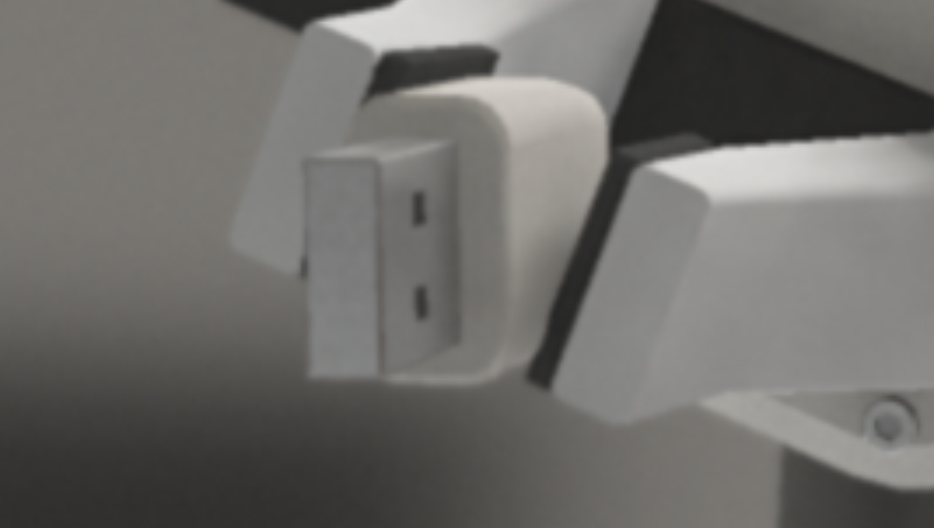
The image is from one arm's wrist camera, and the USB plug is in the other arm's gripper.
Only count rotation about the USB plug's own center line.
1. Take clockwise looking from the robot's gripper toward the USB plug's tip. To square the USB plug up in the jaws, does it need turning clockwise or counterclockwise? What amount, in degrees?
22° counterclockwise
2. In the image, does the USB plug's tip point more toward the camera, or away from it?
toward
